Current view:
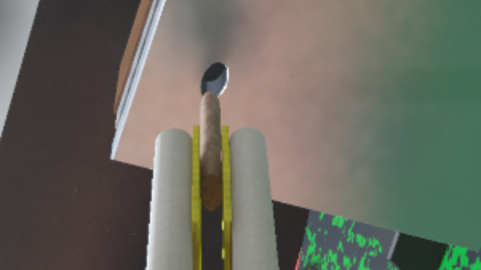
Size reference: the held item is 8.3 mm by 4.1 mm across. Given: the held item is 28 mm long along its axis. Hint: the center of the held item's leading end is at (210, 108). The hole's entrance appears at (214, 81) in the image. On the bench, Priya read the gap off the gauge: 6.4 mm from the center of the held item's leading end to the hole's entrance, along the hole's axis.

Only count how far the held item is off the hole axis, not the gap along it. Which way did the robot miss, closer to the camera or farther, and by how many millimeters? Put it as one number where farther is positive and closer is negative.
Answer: +3 mm
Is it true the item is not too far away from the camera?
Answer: No
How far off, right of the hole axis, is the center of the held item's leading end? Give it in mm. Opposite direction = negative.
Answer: -1
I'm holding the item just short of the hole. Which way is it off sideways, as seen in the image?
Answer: Left.
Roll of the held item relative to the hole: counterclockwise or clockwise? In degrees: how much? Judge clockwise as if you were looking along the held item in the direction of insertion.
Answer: counterclockwise, 18°
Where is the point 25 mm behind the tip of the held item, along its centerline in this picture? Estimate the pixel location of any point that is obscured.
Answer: (211, 183)
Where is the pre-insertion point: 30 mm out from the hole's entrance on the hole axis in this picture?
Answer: (216, 167)
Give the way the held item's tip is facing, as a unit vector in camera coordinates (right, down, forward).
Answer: [0.00, -0.40, 0.91]
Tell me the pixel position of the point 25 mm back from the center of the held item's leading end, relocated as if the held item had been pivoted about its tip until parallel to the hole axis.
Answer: (211, 183)
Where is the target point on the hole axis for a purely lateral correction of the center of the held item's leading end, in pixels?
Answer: (214, 97)
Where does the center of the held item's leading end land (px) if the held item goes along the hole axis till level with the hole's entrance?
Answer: (210, 91)
